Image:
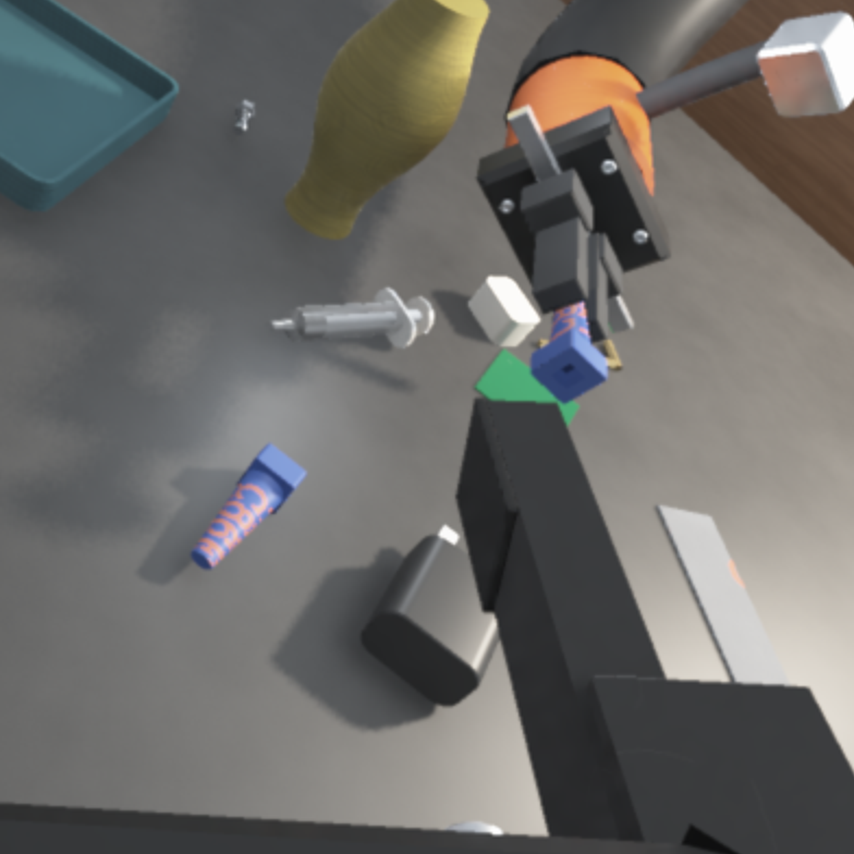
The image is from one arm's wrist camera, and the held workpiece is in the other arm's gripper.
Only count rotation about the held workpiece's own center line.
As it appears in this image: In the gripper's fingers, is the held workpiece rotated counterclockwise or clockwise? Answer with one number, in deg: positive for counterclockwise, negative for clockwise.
17.0
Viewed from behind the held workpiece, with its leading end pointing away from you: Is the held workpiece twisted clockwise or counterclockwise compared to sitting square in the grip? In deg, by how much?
17.0 deg clockwise
